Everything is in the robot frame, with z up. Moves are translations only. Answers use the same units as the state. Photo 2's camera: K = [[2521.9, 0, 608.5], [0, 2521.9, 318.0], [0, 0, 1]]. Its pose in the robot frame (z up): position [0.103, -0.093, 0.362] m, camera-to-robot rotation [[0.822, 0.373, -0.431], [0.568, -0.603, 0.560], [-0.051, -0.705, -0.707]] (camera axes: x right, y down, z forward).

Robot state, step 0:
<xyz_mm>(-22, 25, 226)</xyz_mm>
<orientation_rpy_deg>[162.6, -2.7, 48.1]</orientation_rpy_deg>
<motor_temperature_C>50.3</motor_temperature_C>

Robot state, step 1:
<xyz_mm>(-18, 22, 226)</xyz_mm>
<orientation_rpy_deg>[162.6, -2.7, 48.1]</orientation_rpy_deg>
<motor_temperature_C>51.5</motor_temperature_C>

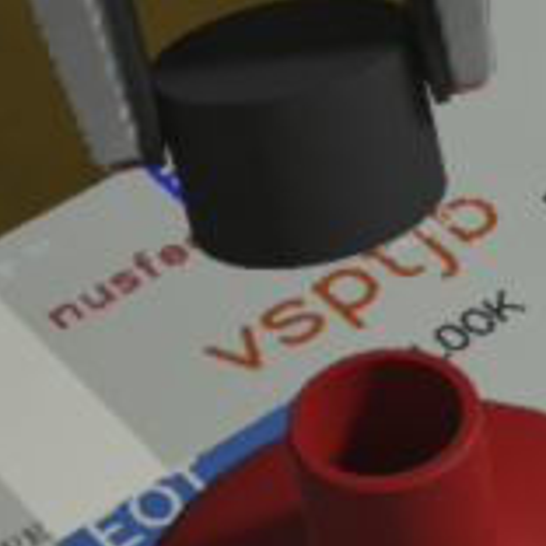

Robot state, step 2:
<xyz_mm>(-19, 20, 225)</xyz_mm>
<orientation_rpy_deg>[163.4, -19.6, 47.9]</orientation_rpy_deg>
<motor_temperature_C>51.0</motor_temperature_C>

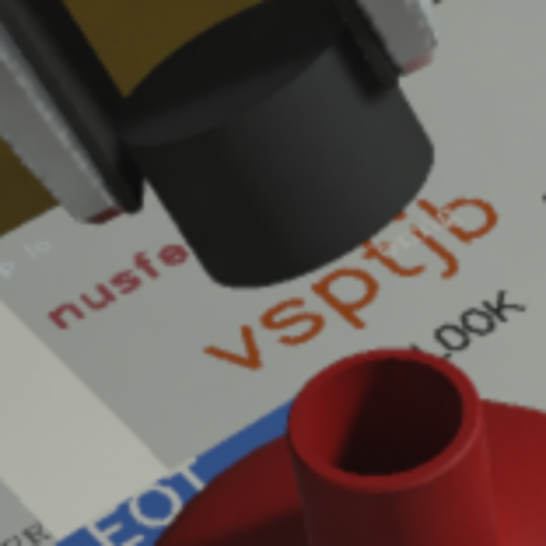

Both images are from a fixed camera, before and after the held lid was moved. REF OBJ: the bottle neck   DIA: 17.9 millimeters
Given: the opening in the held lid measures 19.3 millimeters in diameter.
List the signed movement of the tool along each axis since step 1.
(-1, -2, -1)
